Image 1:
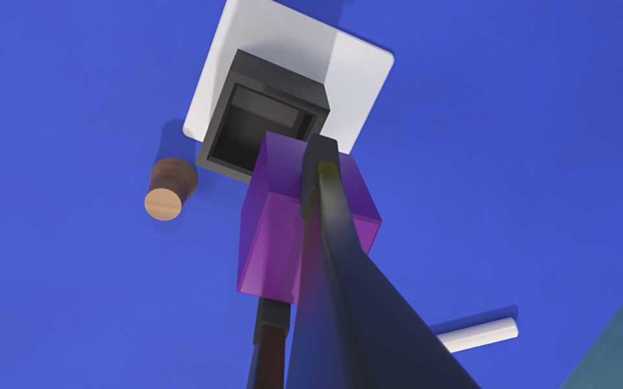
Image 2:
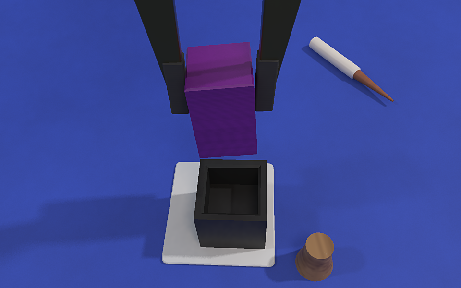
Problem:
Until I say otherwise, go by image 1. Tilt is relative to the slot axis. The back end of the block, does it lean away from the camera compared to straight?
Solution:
No
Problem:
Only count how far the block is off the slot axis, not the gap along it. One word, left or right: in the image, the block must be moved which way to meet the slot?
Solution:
left
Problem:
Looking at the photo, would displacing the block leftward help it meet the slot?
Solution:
Yes
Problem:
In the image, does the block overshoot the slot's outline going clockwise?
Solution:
No.
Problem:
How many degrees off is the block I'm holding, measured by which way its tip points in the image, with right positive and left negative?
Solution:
-2.7°
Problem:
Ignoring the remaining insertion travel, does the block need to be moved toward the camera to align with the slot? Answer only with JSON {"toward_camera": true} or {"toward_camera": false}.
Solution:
{"toward_camera": true}
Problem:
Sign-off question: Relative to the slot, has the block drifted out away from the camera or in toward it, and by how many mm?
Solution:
Out away from the camera, 2.8 mm
